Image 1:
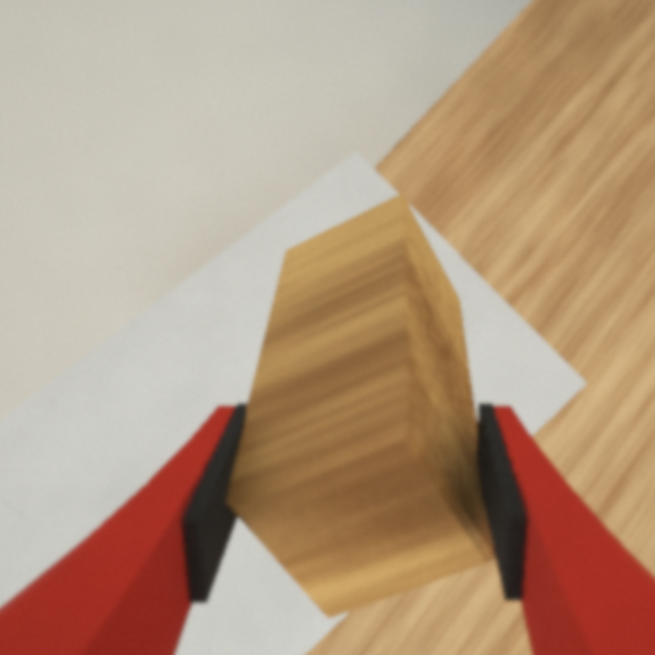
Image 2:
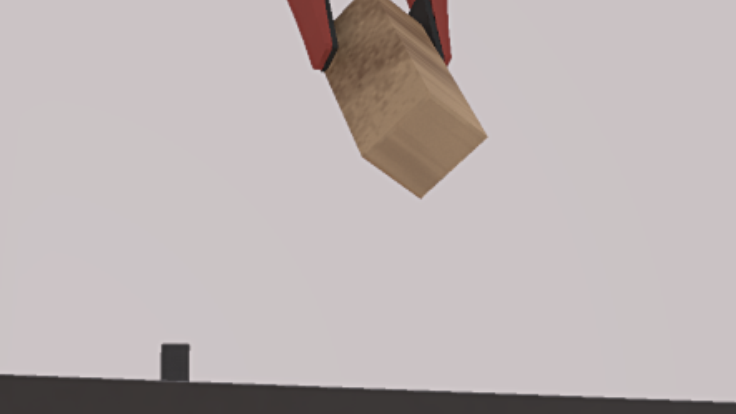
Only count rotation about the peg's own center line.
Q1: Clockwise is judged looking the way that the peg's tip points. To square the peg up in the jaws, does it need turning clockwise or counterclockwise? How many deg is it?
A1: 28° clockwise
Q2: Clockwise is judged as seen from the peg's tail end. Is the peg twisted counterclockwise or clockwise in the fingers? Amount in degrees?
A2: 28° counterclockwise
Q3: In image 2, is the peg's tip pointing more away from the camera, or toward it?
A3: Toward
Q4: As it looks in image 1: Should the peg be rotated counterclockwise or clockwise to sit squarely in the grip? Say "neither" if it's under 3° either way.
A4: Clockwise
